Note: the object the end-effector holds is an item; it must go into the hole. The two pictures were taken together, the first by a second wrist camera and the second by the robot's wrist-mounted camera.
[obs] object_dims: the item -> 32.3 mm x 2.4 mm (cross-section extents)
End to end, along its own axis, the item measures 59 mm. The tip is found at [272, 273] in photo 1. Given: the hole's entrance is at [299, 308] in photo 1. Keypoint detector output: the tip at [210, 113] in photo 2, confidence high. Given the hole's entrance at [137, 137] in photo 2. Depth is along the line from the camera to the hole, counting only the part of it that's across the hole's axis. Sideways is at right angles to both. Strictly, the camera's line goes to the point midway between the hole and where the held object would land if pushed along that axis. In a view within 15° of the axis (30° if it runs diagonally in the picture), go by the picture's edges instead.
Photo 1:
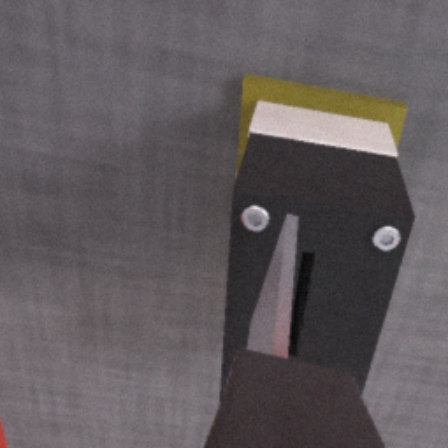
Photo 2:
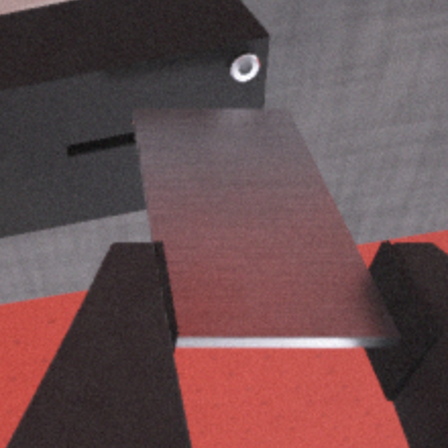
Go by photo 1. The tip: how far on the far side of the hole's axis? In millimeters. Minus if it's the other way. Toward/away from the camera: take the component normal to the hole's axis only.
-15

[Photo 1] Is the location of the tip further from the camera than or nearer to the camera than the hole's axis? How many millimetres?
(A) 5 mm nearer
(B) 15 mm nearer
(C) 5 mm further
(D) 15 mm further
B

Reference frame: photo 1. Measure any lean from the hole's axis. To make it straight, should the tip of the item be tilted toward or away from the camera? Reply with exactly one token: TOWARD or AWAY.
AWAY

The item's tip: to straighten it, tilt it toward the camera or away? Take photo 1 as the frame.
Away, by 7°.

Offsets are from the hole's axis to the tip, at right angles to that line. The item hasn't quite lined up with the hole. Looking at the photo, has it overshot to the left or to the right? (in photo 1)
It has overshot to the left.

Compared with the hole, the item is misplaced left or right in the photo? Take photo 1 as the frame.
Left

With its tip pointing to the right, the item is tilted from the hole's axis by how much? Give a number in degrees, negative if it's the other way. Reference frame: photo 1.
0

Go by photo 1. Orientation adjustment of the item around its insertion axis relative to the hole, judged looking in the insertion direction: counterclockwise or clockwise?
counterclockwise

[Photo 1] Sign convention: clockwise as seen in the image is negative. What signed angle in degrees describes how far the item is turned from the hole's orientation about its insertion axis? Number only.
-9
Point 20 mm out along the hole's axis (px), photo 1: [296, 360]
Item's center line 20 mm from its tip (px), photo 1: [264, 337]
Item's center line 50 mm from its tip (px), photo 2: [267, 293]
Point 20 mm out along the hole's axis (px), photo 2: [157, 191]
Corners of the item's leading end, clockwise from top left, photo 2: [133, 108], [288, 108], [285, 118], [132, 118]
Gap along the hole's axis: 8 mm
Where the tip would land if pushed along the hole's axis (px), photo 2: [199, 95]
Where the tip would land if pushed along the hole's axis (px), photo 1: [274, 255]

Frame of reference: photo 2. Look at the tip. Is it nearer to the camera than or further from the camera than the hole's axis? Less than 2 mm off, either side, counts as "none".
Nearer
